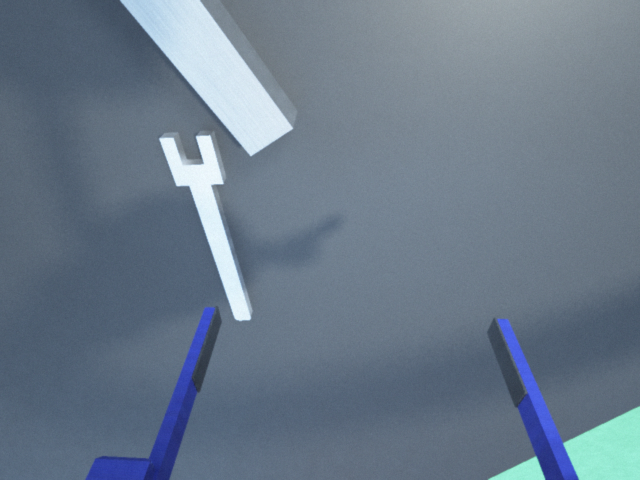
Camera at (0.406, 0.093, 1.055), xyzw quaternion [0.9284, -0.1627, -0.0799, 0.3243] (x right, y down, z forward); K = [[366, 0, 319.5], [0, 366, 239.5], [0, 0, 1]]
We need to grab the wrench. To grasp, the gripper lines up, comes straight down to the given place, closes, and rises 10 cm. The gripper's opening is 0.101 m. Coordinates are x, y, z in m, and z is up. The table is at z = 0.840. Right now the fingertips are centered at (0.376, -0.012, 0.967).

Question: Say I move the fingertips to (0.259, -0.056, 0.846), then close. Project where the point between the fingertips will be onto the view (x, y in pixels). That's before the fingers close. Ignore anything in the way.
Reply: (223, 259)

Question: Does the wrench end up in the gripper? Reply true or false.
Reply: true

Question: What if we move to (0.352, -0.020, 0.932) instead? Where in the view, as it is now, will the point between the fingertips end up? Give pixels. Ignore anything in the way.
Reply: (310, 281)

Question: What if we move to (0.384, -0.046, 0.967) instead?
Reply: (397, 363)
